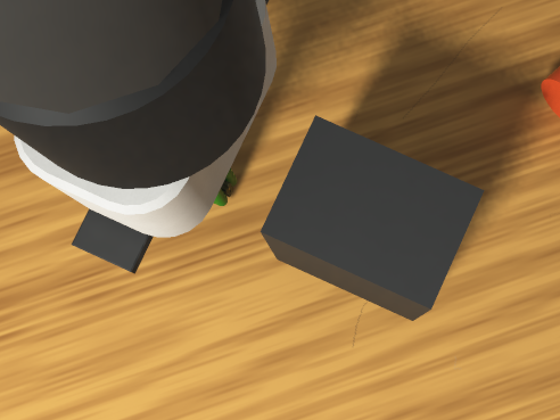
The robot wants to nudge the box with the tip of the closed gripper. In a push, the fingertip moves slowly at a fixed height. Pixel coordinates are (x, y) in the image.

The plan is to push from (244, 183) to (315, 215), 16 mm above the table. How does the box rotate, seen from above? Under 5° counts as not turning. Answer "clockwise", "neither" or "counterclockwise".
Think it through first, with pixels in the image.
In the image, it goes mostly right.
The center of mass is at (369, 228). Projected to the push's height, it's at (367, 237).
The push's line passes through the center of mass.
Pushing right, through the center of mass, slides it with almost no turn.
Answer: neither
